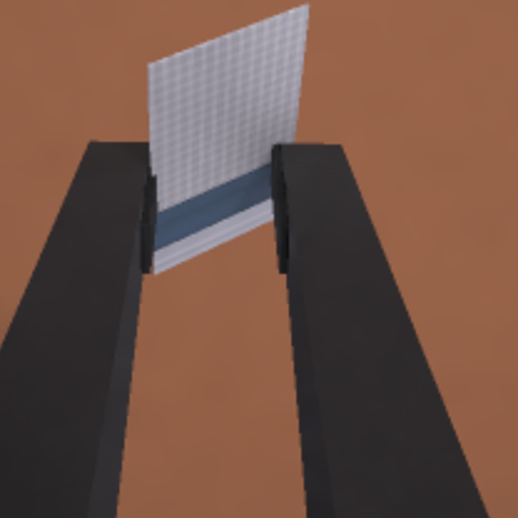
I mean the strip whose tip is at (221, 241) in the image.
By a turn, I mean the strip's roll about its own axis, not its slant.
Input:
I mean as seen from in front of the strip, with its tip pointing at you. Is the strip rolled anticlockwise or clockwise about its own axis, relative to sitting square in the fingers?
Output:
clockwise
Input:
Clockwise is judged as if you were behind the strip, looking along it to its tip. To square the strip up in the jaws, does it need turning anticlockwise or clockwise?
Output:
clockwise
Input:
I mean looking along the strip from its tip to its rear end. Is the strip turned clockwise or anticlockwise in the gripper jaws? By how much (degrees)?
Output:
clockwise, 31°
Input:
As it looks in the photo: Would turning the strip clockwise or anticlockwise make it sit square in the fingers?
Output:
clockwise
